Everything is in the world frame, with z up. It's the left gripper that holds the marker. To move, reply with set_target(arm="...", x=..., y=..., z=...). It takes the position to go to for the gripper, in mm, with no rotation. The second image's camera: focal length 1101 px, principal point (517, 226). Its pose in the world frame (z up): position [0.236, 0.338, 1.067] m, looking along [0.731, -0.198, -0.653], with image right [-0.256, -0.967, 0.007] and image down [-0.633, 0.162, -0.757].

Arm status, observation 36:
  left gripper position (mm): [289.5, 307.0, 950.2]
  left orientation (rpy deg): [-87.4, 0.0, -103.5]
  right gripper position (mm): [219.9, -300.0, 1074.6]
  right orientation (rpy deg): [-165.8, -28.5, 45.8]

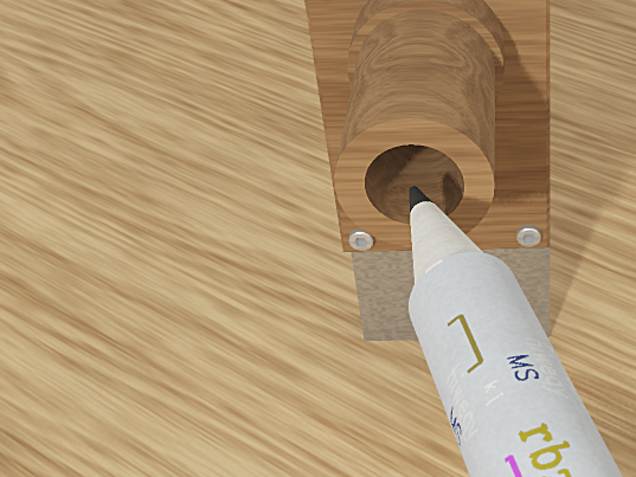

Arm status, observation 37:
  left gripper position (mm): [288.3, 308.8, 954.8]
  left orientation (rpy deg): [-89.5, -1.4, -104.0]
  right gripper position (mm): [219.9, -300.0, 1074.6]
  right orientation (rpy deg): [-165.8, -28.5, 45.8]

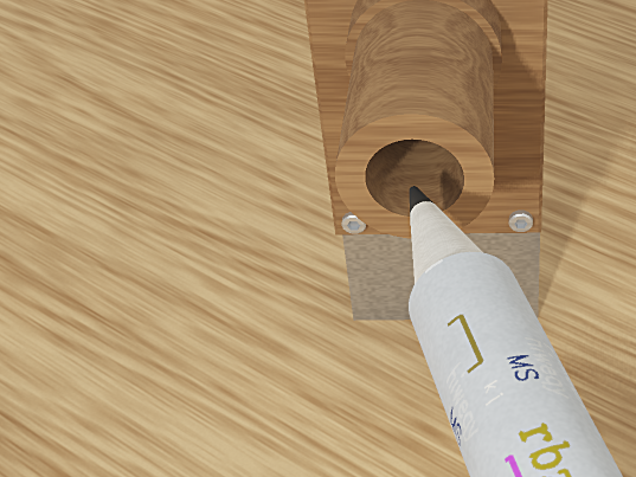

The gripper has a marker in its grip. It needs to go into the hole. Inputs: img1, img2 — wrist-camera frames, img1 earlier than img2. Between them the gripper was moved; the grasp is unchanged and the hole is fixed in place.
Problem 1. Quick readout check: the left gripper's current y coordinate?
308.8

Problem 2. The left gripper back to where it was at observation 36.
set_target(arm="left", x=289.5, y=307.0, z=950.2)
